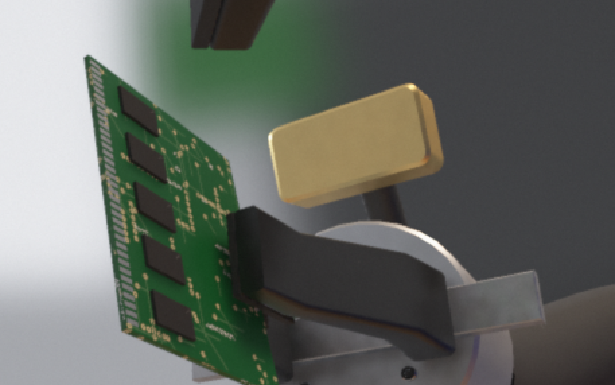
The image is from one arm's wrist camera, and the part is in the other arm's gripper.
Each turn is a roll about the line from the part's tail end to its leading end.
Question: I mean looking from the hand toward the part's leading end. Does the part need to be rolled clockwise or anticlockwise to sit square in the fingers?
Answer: anticlockwise
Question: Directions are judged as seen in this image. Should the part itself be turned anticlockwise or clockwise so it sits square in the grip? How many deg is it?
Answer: 9.5 degrees clockwise
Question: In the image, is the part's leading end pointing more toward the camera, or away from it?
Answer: toward
